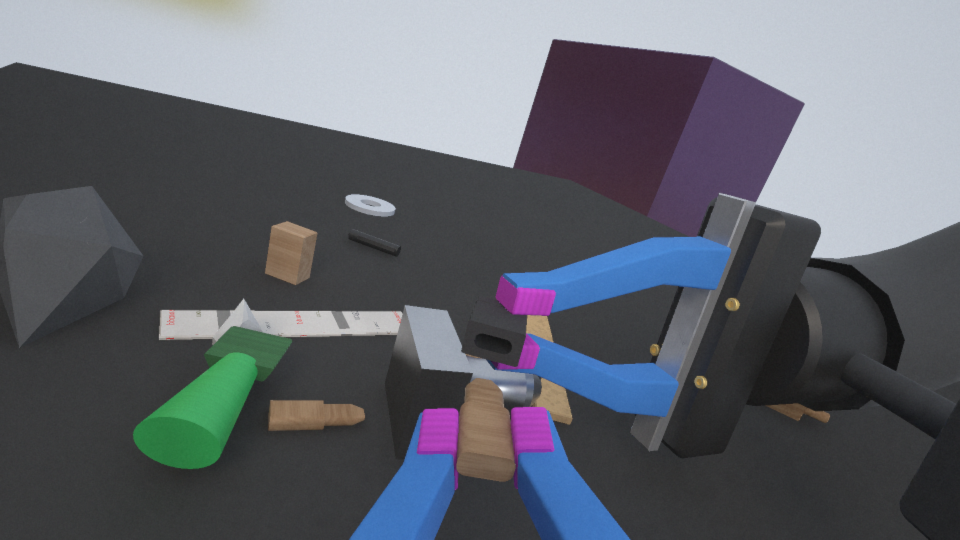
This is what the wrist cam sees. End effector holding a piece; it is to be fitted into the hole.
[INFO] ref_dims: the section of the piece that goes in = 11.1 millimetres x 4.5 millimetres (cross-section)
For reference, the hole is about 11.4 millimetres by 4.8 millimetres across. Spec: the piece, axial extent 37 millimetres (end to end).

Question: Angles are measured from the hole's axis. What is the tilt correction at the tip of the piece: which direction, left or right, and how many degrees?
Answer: Right, 8°
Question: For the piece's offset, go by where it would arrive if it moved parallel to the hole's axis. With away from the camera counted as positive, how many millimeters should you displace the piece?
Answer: -12.7 mm
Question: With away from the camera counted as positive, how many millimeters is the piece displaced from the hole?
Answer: 12.7 mm
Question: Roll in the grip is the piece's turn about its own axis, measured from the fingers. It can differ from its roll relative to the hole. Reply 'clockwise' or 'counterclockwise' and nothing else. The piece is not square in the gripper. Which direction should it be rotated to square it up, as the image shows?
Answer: counterclockwise
